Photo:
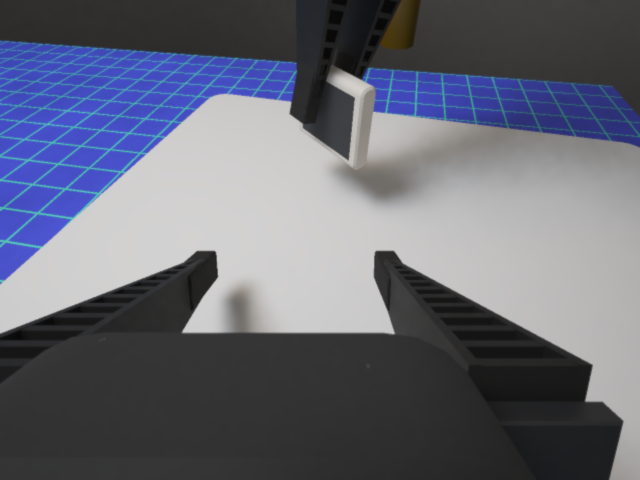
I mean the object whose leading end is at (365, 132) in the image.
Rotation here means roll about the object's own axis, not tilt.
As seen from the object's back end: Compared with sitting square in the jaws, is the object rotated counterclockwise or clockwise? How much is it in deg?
Clockwise, 14°
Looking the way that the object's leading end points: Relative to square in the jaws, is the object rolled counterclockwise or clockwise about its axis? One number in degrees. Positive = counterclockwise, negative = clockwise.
-14
